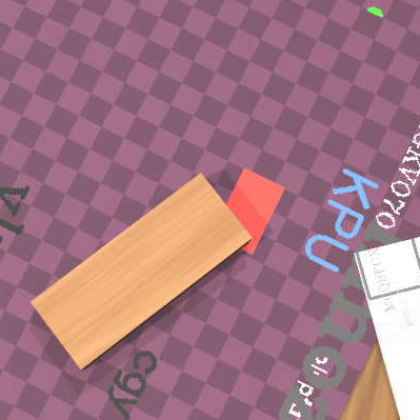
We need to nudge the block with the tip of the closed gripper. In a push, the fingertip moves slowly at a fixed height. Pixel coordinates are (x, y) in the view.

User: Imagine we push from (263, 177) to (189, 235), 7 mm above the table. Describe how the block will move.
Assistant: It slides along with almost no turn.
